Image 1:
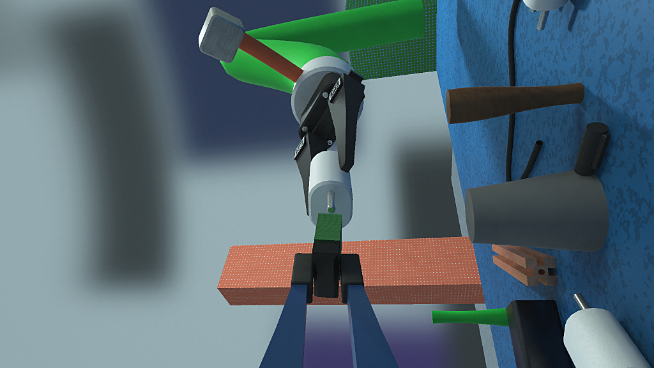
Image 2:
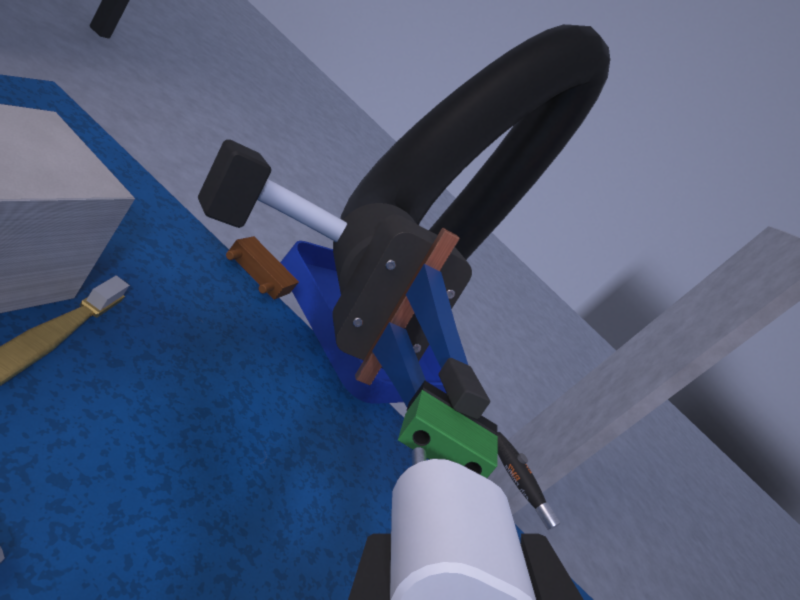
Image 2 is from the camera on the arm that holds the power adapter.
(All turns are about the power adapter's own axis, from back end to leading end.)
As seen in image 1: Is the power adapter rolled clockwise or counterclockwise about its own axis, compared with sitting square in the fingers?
Counterclockwise
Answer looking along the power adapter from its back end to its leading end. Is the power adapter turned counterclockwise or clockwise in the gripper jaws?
Clockwise
